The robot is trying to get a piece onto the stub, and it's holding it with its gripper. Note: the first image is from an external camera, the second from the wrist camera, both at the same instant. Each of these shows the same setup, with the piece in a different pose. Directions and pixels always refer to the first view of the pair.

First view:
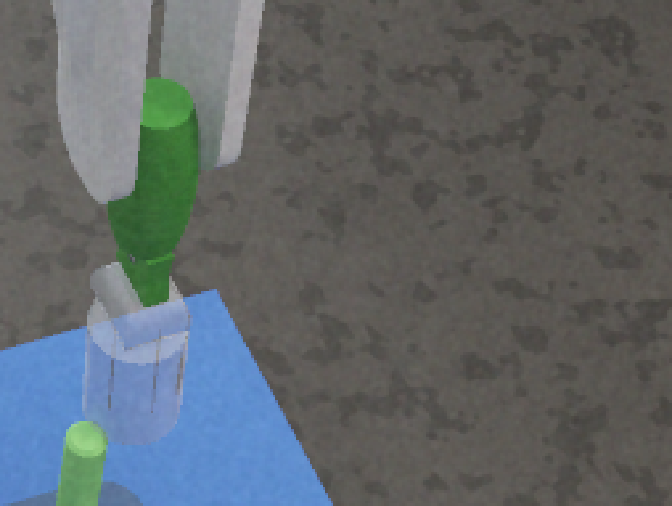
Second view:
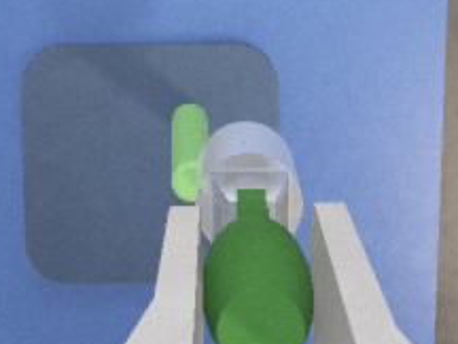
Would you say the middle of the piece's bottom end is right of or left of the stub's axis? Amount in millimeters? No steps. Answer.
right, 6.0 mm
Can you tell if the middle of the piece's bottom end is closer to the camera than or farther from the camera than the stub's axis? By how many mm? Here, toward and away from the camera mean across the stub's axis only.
farther, 6.7 mm
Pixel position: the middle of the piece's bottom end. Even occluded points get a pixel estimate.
[130, 406]
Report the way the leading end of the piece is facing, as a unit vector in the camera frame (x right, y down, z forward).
[0.01, 0.61, 0.80]
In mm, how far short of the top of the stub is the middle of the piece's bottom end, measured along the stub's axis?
0.6 mm

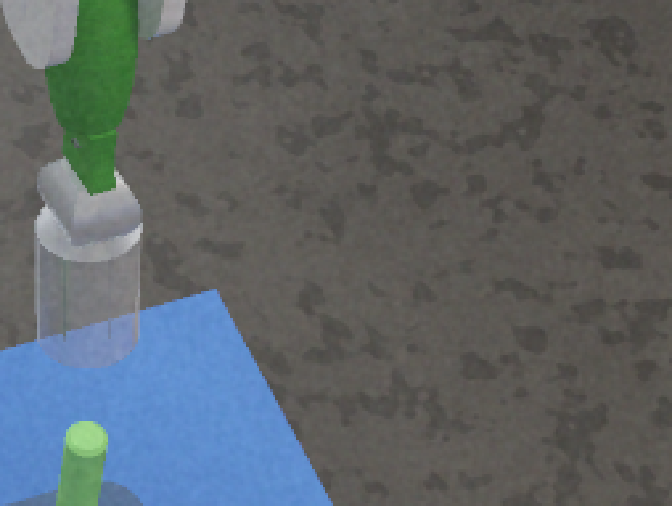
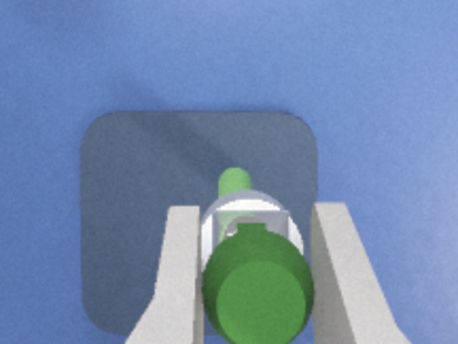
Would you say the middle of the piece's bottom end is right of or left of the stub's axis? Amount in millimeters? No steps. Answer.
left, 2.4 mm
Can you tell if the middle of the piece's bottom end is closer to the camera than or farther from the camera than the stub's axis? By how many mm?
farther, 6.1 mm
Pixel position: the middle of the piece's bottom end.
[87, 334]
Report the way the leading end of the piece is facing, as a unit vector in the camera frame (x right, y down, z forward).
[0.04, 0.72, 0.69]
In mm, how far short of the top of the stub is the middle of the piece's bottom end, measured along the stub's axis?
18.9 mm

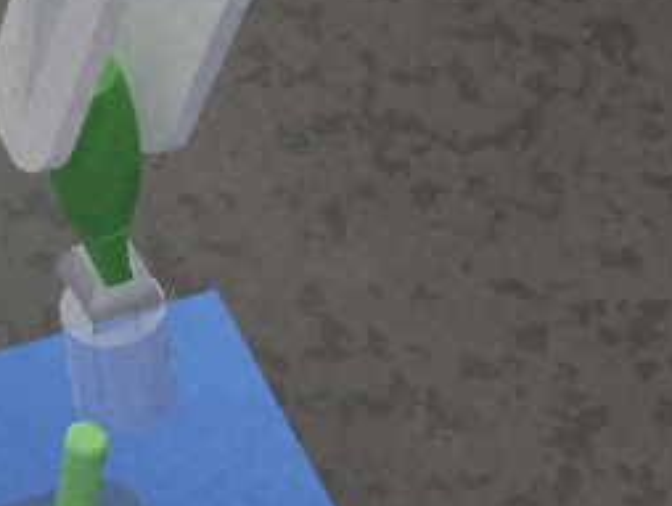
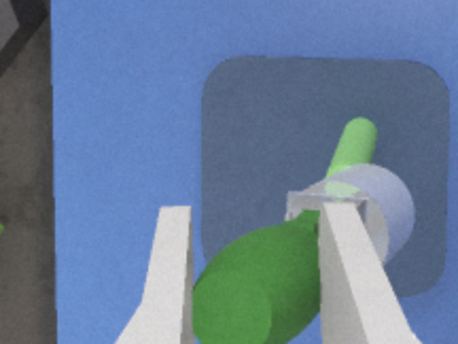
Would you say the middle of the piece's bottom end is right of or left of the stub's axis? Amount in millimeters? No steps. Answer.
right, 4.6 mm
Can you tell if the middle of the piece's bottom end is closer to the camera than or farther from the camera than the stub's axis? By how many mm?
farther, 1.3 mm
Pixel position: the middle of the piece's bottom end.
[123, 394]
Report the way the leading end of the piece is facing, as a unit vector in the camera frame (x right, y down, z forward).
[0.14, 0.62, 0.77]
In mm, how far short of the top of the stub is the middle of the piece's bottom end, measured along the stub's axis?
11.3 mm

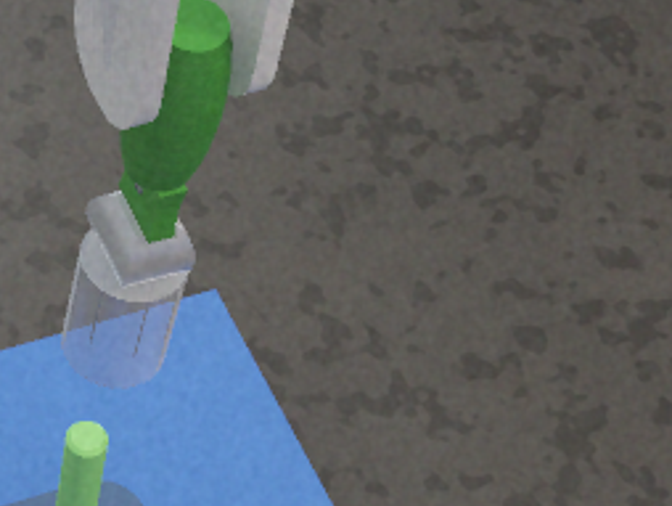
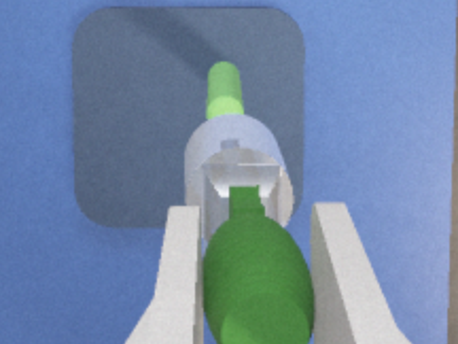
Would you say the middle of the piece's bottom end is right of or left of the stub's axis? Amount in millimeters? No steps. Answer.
right, 1.7 mm
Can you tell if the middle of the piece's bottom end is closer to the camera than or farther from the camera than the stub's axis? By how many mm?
closer, 1.1 mm
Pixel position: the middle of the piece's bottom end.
[113, 345]
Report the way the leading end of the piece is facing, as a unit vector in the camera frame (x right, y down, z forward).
[-0.08, 0.57, 0.82]
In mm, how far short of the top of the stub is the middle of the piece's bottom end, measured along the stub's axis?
27.0 mm
